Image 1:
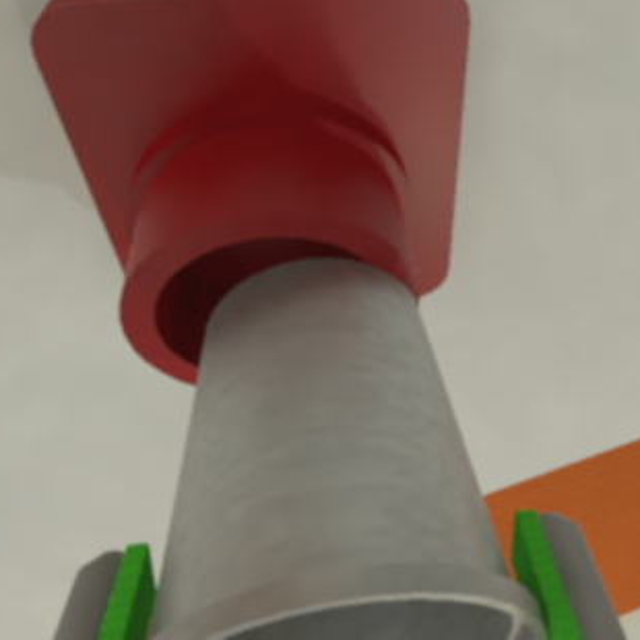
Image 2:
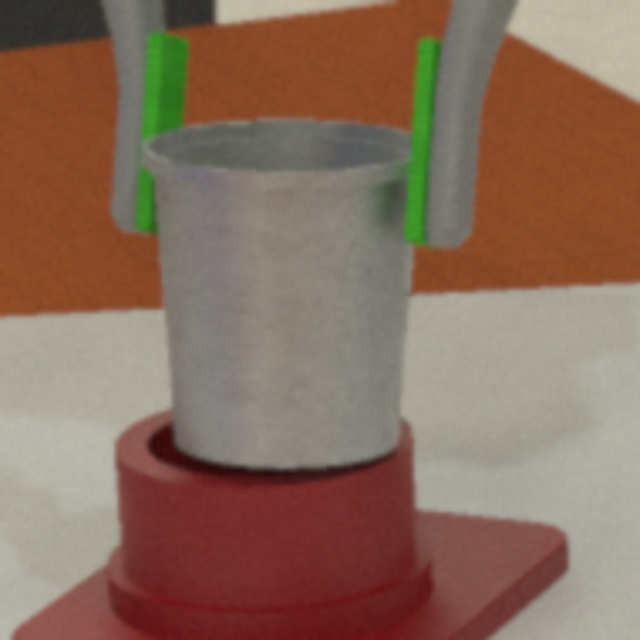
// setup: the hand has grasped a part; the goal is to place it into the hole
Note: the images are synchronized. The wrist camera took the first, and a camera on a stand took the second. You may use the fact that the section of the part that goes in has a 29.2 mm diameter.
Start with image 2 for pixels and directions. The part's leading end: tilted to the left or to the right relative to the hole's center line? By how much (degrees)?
left, 3 deg
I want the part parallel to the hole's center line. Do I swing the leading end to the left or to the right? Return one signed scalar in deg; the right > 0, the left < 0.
3
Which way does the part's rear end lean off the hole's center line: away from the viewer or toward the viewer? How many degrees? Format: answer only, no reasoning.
away, 4 deg
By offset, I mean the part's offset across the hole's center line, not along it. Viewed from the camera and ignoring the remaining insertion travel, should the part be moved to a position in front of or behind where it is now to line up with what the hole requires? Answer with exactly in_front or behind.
behind
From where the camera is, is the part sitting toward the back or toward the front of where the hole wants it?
front
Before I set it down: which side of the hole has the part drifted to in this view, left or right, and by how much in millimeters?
Right, 3.0 millimeters
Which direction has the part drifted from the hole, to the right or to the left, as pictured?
It has drifted to the right.
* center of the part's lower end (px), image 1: (316, 335)
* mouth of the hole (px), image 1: (275, 316)
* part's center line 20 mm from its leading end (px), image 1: (326, 482)
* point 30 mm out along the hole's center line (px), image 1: (277, 574)
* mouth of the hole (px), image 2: (263, 439)
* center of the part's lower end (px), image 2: (286, 440)
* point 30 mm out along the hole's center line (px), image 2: (252, 215)
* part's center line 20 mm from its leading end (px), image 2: (286, 287)
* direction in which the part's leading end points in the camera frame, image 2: [0.00, 0.92, 0.39]
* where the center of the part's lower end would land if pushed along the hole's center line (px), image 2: (287, 451)
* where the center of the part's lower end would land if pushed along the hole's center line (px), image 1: (315, 326)
